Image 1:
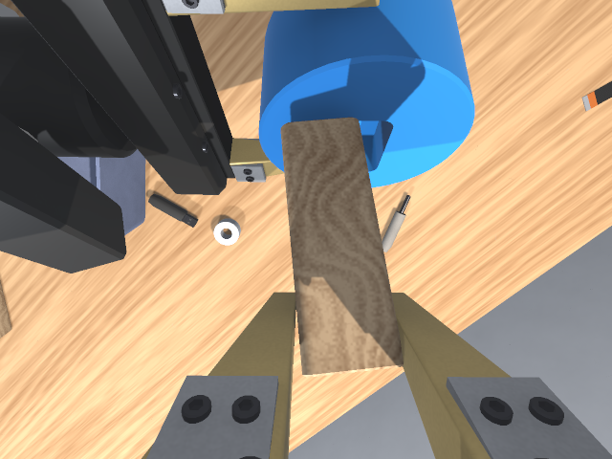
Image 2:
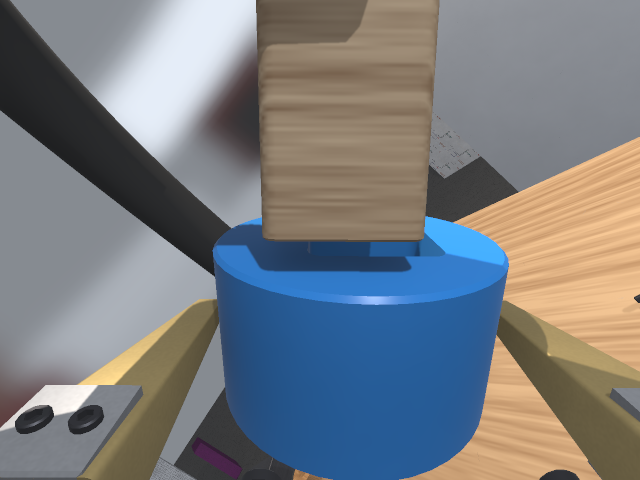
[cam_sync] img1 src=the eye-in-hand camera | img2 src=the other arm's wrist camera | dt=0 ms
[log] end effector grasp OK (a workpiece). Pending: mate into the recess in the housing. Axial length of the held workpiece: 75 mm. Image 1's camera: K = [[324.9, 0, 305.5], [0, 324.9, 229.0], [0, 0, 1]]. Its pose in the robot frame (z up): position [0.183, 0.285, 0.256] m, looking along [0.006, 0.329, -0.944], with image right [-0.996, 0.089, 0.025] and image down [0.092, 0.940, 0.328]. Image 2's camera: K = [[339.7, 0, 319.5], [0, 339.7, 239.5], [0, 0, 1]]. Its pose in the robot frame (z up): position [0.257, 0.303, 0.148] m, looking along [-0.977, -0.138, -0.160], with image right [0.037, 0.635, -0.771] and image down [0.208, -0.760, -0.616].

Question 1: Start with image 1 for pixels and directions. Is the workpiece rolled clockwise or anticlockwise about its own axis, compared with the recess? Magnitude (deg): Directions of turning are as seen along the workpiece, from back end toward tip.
0°
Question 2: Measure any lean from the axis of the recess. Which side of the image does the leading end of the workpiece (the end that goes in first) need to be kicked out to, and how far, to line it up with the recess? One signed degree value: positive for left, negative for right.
-6°
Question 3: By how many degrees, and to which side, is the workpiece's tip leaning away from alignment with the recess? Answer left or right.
6 degrees, left
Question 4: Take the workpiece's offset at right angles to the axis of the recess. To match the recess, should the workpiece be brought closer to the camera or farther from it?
Farther
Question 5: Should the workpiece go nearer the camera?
No
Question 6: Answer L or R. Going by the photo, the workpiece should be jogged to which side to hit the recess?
R
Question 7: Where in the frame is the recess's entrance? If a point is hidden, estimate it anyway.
(350, 149)
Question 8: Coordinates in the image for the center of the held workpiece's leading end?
(318, 149)
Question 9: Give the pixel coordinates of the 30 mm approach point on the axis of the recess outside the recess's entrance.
(354, 218)
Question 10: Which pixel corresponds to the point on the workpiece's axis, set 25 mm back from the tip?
(326, 210)
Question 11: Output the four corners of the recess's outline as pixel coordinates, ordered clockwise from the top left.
(318, 120), (395, 121), (375, 171), (316, 171)
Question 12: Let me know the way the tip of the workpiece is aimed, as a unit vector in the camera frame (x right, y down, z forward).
[-0.10, -0.94, 0.34]
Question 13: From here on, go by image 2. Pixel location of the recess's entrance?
(370, 240)
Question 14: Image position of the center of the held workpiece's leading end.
(340, 231)
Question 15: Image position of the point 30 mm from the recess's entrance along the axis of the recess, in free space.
(376, 129)
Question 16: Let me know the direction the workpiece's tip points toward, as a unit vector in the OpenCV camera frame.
[-0.01, 0.98, 0.19]
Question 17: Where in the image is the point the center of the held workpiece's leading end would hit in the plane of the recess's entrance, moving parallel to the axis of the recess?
(339, 256)
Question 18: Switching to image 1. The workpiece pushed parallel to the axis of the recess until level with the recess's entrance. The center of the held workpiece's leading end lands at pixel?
(318, 134)
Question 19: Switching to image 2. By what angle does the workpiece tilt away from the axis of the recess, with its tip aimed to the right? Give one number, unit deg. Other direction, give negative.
1
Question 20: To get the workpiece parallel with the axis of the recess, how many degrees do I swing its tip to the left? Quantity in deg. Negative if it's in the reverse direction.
1
